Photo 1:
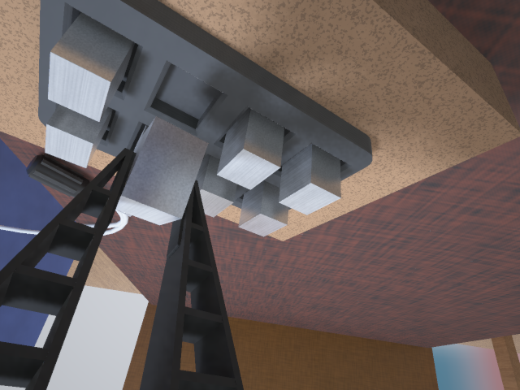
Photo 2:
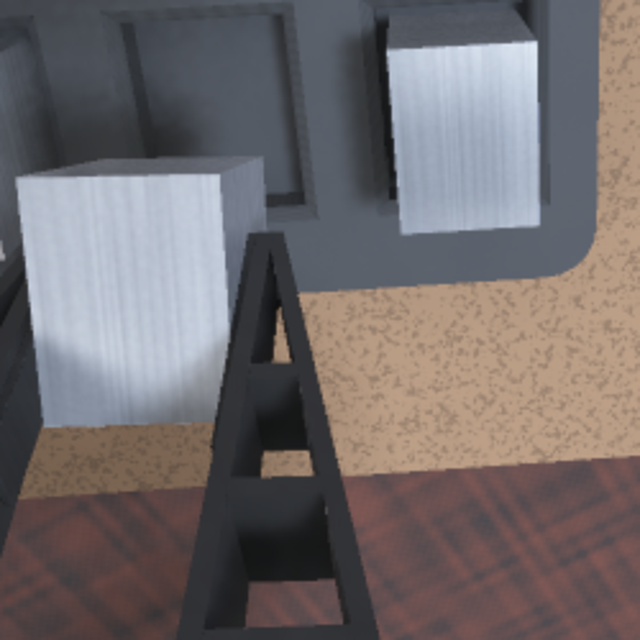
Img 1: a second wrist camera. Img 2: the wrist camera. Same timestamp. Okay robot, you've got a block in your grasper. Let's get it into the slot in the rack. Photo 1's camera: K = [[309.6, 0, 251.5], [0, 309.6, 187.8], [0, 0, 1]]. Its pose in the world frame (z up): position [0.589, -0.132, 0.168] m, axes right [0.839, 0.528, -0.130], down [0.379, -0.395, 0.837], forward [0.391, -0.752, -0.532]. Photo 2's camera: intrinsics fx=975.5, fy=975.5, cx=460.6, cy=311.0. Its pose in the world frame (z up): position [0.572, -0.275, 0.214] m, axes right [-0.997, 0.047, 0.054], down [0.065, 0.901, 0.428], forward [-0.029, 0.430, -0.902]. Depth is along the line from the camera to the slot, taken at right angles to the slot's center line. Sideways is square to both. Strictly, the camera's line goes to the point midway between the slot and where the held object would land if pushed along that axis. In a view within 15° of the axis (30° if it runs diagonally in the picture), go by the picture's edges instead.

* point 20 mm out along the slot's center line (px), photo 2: (188, 159)
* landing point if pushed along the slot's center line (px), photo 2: (229, 184)
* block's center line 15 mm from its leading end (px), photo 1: (157, 177)

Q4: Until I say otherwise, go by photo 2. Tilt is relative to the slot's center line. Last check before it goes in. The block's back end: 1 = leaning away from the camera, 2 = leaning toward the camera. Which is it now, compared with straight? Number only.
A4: 2

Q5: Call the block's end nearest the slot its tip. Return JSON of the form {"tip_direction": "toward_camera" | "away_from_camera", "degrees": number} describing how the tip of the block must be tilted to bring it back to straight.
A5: {"tip_direction": "toward_camera", "degrees": 10.6}

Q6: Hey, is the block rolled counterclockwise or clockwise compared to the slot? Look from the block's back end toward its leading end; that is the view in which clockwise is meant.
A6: clockwise

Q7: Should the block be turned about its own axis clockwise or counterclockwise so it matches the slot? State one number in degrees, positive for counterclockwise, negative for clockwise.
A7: 2.6
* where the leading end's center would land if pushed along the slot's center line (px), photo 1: (190, 88)
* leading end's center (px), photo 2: (191, 257)
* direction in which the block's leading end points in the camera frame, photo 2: [-0.05, -0.22, 0.98]

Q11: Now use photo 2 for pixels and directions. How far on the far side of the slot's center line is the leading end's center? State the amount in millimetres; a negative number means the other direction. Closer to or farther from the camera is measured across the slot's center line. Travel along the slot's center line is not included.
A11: 7.7
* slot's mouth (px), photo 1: (183, 103)

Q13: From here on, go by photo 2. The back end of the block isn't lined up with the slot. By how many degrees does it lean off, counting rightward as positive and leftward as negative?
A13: -7.3°

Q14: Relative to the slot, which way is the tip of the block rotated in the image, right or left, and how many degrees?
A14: Right, 7.3 degrees
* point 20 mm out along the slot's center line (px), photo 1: (171, 136)
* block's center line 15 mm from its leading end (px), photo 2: (163, 278)
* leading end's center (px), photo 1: (171, 141)
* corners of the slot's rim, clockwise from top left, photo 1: (169, 66), (221, 95), (194, 132), (149, 109)
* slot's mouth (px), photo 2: (214, 121)
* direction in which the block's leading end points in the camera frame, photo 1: [0.25, -0.90, 0.35]
